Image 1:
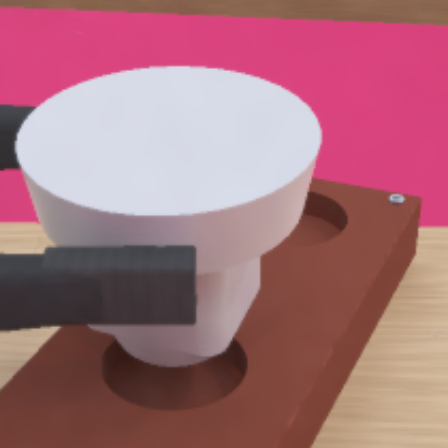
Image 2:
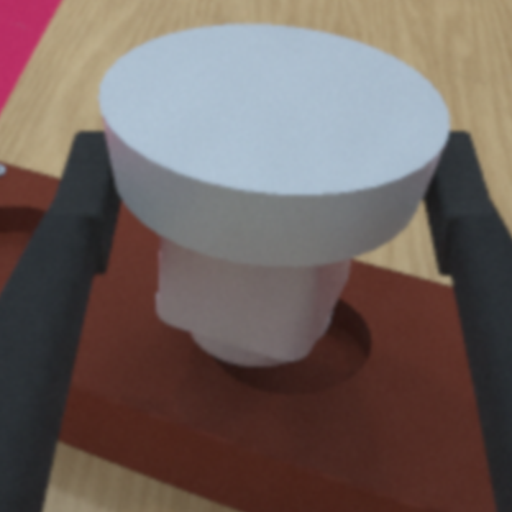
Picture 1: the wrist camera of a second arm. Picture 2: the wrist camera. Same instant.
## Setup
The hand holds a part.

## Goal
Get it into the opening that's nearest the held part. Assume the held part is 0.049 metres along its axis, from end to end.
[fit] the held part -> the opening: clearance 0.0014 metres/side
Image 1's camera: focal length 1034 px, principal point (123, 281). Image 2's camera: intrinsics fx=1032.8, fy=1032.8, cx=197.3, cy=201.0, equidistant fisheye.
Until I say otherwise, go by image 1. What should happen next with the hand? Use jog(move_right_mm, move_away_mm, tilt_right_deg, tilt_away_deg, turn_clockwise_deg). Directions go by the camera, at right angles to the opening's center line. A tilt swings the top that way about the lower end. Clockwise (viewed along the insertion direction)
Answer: jog(-0.4, -7.3, 0, 4, 0)

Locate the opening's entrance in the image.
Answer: (173, 362)

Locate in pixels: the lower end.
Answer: (174, 328)

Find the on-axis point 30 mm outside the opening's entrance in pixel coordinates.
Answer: (169, 243)

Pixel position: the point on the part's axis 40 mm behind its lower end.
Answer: (168, 171)

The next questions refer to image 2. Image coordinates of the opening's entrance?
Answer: (290, 337)

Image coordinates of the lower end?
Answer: (253, 321)

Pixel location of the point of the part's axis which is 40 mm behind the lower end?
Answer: (271, 141)

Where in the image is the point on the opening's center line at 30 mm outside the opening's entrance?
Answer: (296, 209)

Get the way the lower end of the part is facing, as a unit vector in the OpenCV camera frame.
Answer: [-0.05, 0.83, 0.56]

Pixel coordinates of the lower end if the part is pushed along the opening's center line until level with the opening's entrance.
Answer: (252, 336)

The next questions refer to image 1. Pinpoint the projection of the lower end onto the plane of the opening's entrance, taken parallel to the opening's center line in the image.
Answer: (174, 342)
